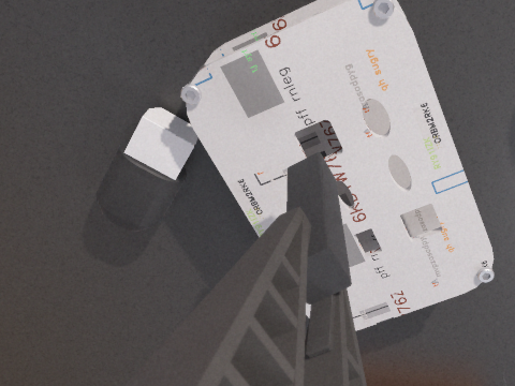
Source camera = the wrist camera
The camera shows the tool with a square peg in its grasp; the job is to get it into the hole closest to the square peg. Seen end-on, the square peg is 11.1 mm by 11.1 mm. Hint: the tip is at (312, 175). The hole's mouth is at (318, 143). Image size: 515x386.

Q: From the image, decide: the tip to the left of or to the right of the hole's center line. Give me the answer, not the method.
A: Left
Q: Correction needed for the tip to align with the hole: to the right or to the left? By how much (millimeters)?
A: Right, 1.2 mm
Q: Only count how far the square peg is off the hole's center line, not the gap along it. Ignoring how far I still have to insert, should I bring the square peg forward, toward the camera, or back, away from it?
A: I should bring it forward.
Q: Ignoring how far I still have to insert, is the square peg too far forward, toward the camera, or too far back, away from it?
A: It's too far back.
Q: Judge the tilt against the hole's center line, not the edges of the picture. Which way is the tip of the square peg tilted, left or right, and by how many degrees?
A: Left, 4 degrees
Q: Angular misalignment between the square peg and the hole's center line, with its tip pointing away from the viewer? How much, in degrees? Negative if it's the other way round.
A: 2
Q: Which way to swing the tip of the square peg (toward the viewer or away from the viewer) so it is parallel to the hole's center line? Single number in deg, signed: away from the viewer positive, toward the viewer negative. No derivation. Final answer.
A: -2
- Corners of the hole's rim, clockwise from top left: (292, 133), (328, 118), (344, 152), (309, 166)
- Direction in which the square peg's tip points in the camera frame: [-0.09, -0.49, 0.86]
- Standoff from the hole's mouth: 18.7 mm
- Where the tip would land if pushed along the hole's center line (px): (314, 150)
